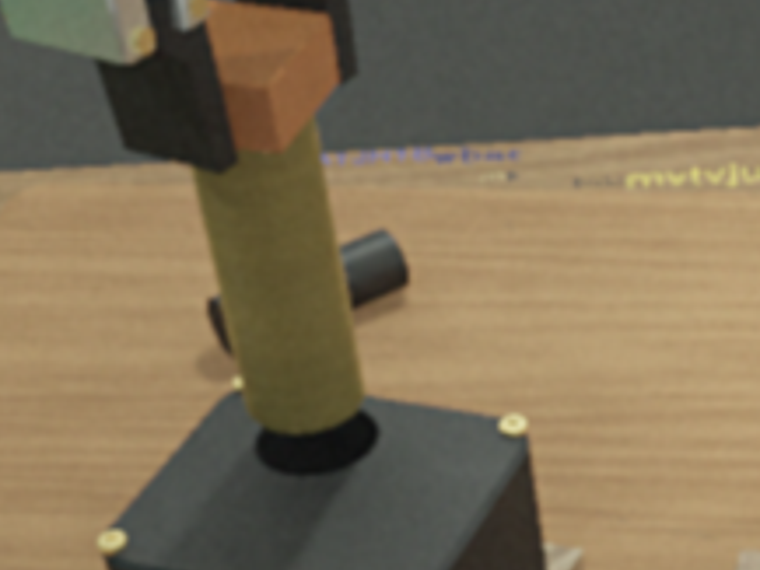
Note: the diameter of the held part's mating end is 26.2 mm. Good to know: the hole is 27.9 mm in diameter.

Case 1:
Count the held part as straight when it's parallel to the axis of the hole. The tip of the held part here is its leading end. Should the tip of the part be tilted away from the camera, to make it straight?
No
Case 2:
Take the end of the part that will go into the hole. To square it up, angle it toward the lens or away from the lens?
Toward the lens
